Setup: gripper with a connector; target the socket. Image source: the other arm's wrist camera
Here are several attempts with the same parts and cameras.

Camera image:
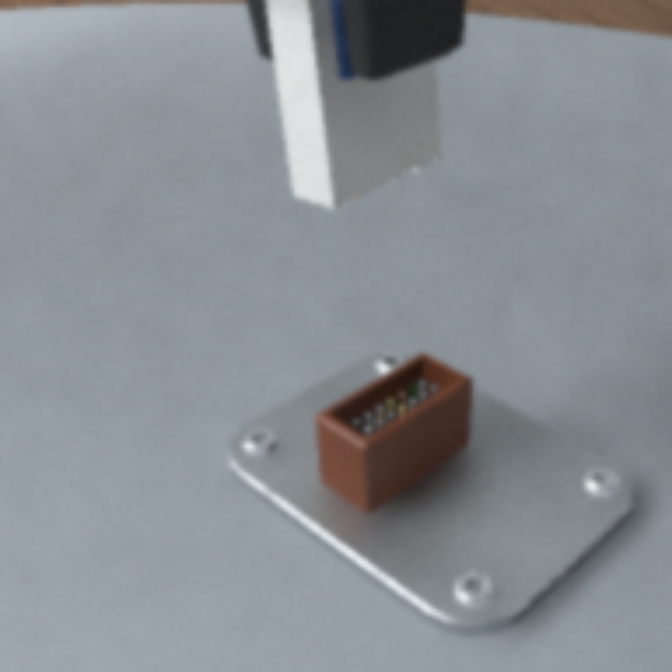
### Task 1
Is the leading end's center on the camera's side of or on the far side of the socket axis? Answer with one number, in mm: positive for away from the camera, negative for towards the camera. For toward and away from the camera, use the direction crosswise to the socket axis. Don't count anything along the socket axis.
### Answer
3.1

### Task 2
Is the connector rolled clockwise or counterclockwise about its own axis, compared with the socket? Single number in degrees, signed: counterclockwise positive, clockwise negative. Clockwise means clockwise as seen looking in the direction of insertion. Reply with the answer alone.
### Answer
0

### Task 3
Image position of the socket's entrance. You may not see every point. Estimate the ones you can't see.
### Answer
(396, 395)

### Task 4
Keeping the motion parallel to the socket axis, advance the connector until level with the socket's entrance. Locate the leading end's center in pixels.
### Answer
(372, 381)

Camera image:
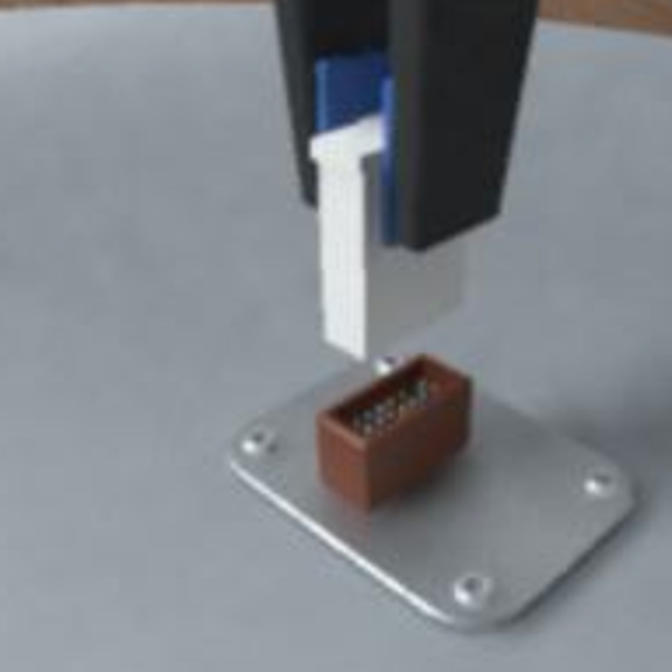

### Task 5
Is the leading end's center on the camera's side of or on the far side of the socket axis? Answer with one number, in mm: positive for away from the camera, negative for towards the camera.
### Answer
0.0

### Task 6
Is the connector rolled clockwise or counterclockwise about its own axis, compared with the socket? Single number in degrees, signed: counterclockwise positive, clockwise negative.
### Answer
0

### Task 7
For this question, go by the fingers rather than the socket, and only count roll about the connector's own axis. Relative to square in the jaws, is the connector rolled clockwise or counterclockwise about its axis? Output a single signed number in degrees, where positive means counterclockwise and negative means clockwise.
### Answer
0

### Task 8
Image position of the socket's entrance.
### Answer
(396, 395)

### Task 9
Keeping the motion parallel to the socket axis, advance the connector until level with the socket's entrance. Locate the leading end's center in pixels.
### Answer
(396, 395)

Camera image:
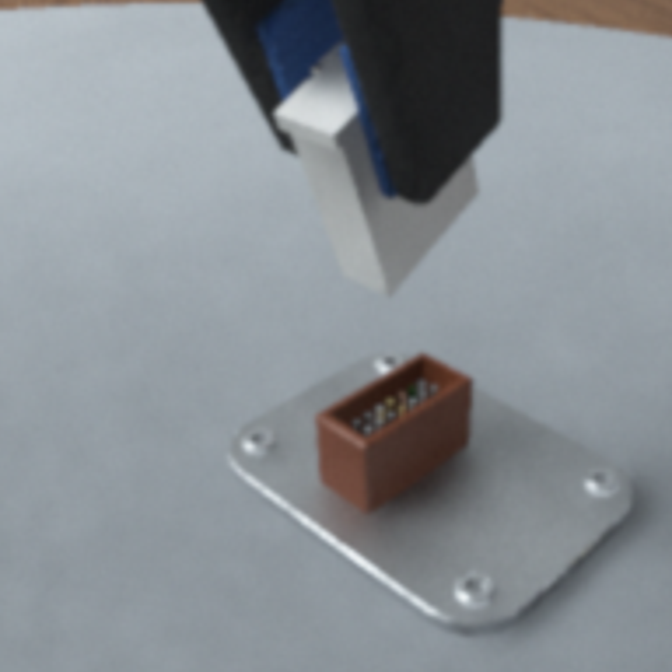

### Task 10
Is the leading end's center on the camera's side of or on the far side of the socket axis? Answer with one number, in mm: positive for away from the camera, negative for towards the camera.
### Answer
-1.6

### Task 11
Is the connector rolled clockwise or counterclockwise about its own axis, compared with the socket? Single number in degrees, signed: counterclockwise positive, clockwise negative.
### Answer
6

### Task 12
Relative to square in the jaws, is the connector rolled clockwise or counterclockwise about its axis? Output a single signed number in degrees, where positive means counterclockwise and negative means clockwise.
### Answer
0

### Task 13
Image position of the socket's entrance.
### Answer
(396, 395)

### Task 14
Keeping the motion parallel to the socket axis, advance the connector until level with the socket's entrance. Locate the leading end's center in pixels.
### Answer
(410, 402)

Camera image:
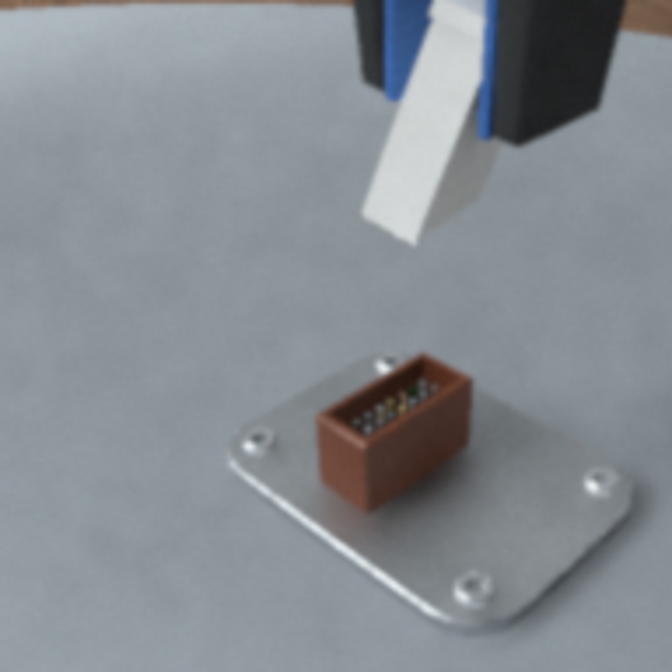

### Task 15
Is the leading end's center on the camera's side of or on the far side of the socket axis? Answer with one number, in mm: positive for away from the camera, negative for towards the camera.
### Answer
-0.8

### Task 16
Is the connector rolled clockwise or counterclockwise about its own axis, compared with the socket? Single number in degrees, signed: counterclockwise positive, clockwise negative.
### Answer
16

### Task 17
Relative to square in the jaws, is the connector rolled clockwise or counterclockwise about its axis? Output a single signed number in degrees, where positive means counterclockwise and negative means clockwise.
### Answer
16

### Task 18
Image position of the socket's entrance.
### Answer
(396, 395)

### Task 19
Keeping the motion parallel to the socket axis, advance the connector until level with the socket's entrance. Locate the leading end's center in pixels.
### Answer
(418, 398)

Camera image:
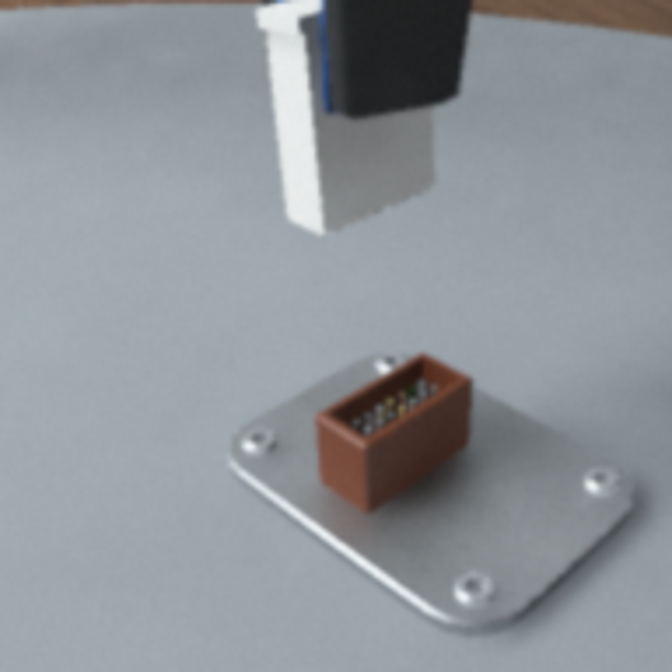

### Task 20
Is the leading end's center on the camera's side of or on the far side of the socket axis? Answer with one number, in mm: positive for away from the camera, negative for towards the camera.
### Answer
4.8

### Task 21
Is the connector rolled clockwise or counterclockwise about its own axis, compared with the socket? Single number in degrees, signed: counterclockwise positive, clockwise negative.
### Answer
-4

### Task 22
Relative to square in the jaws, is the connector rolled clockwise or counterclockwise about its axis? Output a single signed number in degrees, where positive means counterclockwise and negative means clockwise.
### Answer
13

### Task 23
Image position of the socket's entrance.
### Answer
(396, 395)

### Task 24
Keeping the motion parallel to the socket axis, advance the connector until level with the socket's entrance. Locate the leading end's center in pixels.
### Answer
(366, 373)

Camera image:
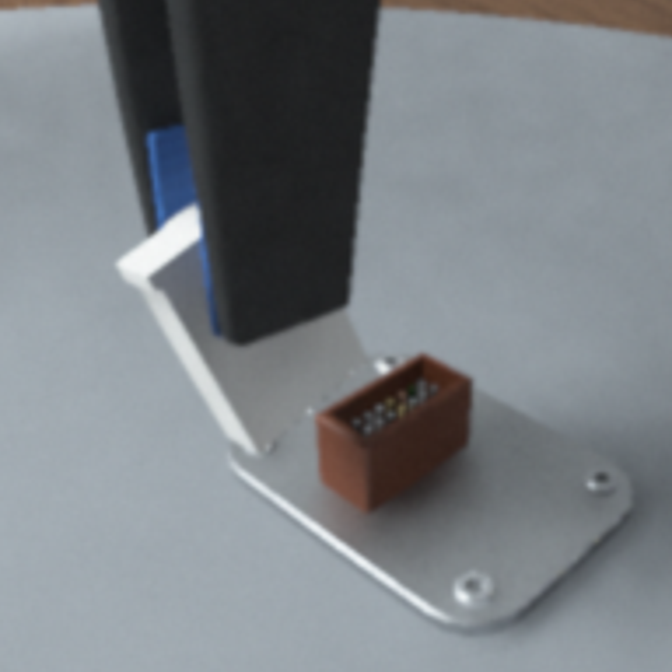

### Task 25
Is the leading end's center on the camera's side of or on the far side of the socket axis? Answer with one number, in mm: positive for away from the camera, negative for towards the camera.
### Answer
-9.4

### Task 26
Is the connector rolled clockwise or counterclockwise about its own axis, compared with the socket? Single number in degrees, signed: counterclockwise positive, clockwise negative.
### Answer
-3

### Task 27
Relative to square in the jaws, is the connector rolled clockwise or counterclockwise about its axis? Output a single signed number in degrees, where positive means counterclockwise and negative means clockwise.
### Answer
8

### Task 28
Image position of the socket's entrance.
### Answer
(396, 395)

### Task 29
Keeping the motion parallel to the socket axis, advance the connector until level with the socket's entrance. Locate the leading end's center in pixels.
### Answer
(303, 446)
